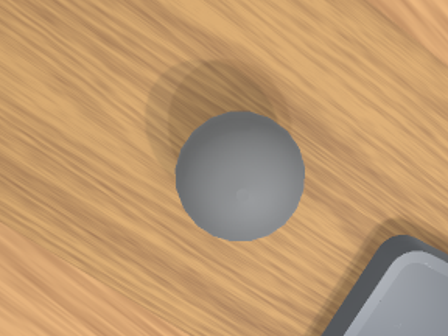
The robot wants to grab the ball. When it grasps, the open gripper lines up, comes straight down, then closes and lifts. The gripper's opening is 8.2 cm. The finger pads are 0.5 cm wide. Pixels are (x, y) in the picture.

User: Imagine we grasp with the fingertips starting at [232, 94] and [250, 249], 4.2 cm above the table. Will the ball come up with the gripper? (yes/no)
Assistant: yes
